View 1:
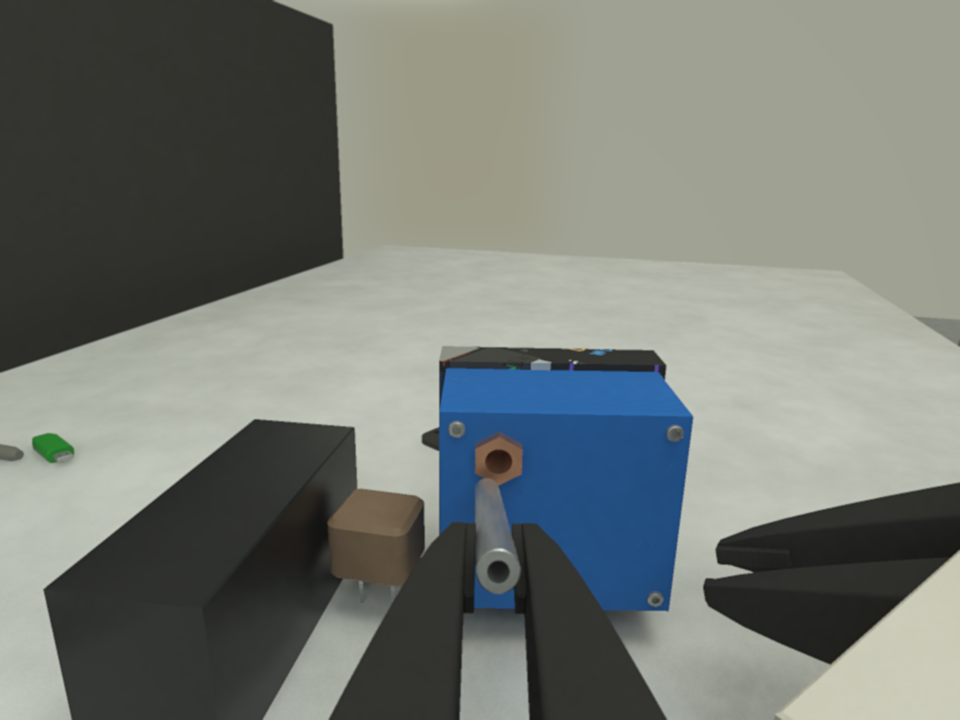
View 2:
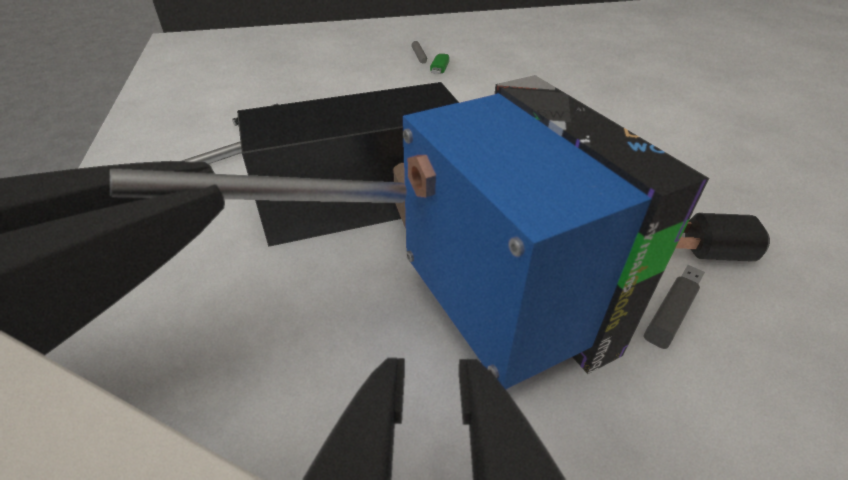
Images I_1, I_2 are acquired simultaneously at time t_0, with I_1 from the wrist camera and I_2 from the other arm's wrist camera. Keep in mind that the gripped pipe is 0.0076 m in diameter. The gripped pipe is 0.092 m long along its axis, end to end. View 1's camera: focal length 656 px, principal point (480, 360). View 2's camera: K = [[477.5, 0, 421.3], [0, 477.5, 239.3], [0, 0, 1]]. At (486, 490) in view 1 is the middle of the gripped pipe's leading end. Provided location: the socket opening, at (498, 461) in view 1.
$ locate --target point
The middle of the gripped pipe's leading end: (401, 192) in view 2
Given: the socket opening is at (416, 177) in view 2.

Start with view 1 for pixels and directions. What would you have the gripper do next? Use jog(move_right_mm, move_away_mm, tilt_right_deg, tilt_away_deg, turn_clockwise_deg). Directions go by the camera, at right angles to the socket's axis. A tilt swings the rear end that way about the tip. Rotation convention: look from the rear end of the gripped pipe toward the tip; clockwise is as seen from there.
jog(4.0, -7.4, -2, 20, 0)
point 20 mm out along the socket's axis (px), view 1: (500, 493)
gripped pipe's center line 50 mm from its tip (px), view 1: (491, 522)
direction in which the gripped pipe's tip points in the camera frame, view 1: [-0.01, 0.05, 1.00]
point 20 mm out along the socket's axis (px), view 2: (365, 192)
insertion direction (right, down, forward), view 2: [0.89, -0.30, 0.34]
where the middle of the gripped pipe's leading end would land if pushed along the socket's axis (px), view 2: (412, 189)
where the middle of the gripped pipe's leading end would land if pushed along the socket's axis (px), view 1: (486, 483)
